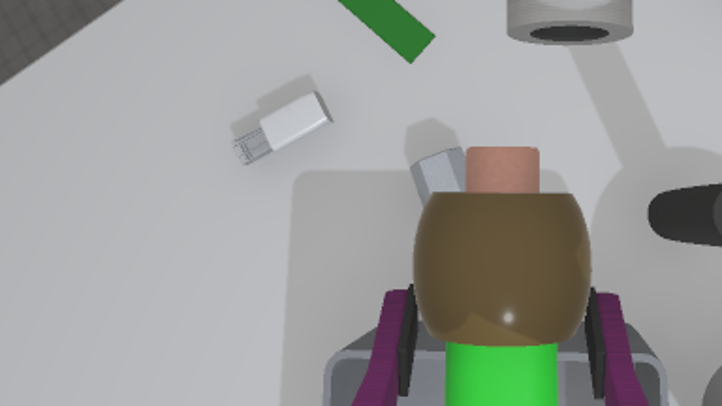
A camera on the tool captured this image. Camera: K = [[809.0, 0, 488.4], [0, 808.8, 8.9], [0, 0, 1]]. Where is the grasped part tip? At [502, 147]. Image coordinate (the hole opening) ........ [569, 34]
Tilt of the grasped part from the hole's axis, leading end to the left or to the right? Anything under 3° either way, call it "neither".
neither
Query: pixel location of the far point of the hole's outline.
[568, 40]
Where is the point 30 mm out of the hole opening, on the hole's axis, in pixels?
[571, 225]
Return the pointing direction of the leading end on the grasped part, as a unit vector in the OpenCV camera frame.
[0.01, -0.98, 0.21]
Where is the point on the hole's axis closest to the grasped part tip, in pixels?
[570, 148]
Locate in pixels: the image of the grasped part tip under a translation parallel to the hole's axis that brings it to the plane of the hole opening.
[503, 33]
